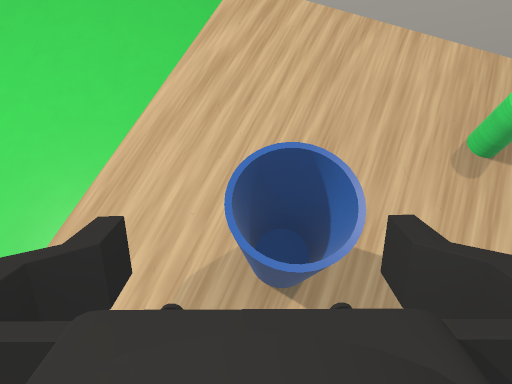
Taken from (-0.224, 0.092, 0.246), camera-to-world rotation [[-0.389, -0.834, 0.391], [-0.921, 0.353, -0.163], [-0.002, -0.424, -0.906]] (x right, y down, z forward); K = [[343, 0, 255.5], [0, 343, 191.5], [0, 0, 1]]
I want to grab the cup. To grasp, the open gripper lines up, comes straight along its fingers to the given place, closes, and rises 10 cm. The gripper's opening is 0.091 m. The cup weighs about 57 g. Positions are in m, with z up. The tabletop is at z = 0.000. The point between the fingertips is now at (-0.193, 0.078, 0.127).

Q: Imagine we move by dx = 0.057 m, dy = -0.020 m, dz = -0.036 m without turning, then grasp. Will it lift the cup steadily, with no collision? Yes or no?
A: No

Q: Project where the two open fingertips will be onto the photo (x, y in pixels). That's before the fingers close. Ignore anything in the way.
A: (162, 153) and (335, 152)

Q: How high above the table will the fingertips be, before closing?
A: 0.091 m

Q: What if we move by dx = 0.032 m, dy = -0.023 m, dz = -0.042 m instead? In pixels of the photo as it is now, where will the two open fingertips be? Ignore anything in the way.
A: (184, 196) and (360, 195)

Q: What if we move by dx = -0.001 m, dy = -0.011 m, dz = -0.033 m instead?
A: (179, 258) and (382, 257)

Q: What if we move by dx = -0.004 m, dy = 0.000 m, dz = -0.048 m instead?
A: (165, 280) and (355, 279)

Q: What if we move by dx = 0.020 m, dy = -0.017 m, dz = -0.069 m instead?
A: (190, 238) and (350, 237)

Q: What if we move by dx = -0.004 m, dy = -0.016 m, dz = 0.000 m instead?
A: (173, 239) and (427, 238)

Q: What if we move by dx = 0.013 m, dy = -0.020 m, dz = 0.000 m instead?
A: (171, 196) and (411, 195)

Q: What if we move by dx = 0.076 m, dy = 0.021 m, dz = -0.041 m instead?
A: (81, 156) and (249, 155)
